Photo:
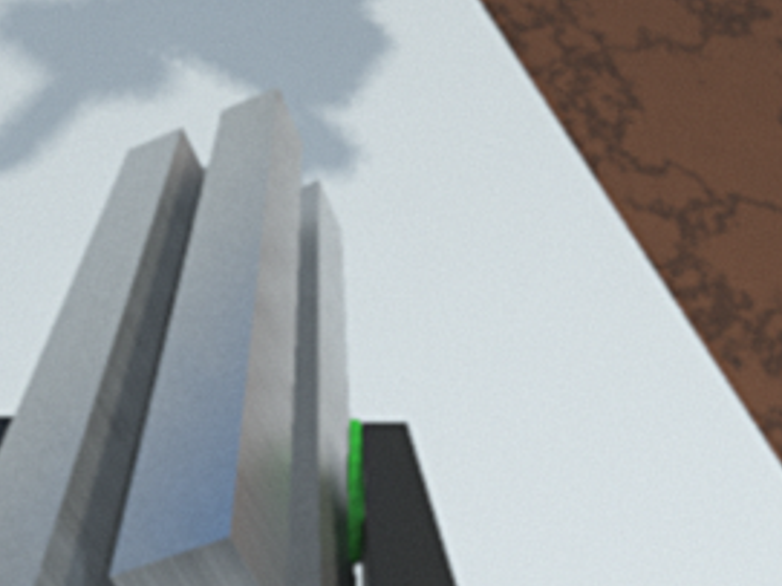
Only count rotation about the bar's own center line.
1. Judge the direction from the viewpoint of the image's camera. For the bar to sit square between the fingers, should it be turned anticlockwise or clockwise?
clockwise
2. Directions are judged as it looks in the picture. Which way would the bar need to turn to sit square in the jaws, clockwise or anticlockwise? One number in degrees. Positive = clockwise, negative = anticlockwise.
24
